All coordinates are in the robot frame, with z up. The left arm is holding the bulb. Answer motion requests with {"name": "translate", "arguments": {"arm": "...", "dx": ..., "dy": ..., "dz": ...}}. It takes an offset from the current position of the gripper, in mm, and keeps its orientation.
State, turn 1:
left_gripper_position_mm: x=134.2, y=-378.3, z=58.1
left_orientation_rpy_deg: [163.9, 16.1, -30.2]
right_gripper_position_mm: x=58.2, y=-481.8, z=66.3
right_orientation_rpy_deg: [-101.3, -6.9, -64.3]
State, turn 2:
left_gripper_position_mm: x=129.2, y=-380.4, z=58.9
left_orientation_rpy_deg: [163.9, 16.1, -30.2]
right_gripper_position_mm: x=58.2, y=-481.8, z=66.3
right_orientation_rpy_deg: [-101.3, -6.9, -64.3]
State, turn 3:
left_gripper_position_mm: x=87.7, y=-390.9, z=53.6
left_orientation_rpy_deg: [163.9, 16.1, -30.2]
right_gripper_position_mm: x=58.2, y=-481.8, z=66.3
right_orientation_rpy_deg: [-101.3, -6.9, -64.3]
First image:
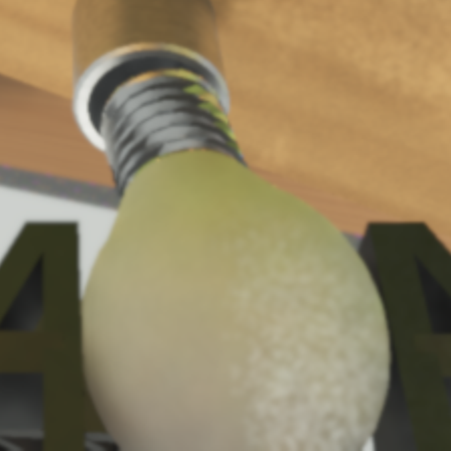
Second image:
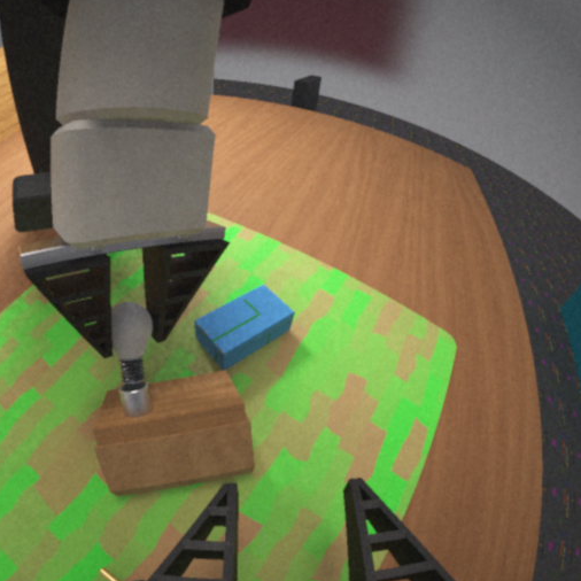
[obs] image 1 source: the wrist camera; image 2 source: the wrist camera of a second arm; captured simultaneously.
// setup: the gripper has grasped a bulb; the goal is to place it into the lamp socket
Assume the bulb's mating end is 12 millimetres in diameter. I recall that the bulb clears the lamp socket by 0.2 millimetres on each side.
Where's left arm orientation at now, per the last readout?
[163.9, 16.1, -30.2]
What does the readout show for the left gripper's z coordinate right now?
53.6 mm
